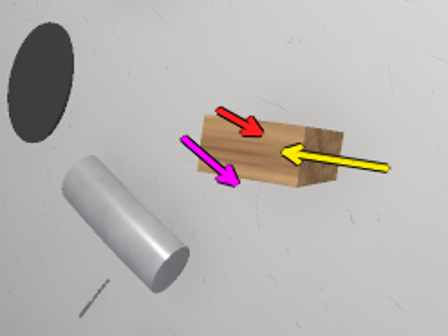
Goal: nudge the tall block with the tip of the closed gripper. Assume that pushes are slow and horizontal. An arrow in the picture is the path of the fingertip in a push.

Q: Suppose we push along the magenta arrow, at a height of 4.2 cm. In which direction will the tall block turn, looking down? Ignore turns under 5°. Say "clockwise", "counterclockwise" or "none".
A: counterclockwise
